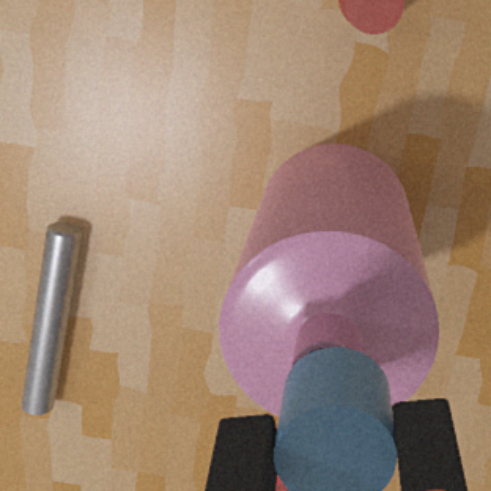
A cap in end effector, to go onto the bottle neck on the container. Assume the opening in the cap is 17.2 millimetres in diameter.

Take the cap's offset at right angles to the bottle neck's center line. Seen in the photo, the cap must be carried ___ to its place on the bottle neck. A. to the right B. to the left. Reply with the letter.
B
